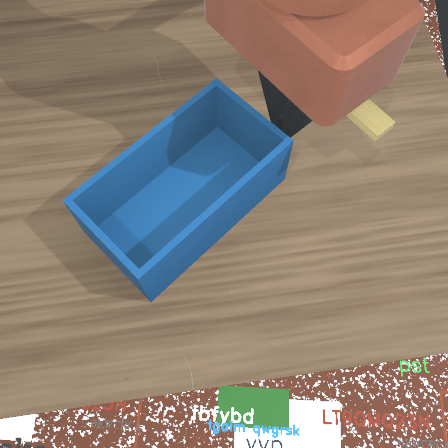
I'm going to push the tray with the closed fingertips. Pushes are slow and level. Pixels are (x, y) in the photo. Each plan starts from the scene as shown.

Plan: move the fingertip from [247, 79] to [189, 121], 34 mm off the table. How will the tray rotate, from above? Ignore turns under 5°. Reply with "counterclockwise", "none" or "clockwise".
counterclockwise

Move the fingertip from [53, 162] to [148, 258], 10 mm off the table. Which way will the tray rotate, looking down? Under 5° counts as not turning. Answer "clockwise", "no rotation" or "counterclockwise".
counterclockwise
